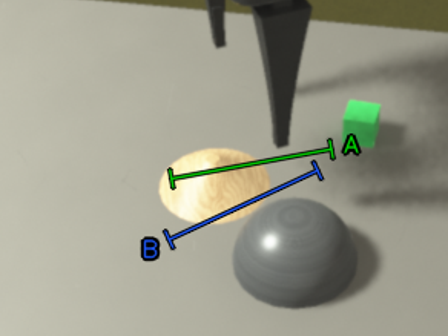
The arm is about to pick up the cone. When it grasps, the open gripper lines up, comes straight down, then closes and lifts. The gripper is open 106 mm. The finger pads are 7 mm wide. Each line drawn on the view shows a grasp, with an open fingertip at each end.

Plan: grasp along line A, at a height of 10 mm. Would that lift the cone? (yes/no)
no
